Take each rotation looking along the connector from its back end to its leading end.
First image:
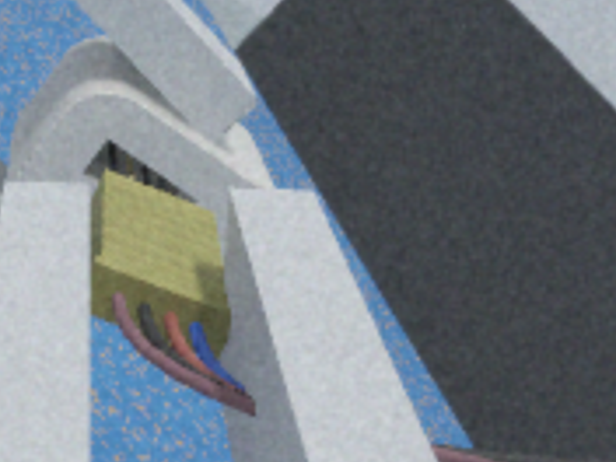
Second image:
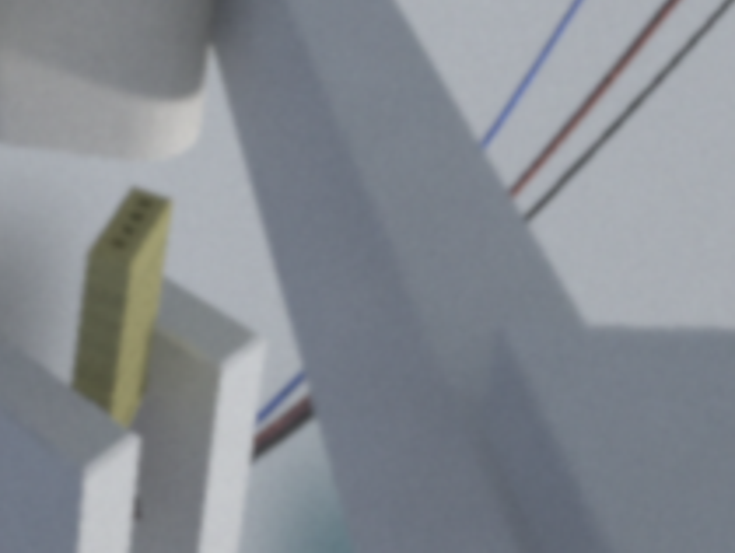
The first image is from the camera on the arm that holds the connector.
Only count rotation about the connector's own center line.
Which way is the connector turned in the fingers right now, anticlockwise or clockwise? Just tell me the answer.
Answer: clockwise
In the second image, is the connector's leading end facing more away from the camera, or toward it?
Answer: toward
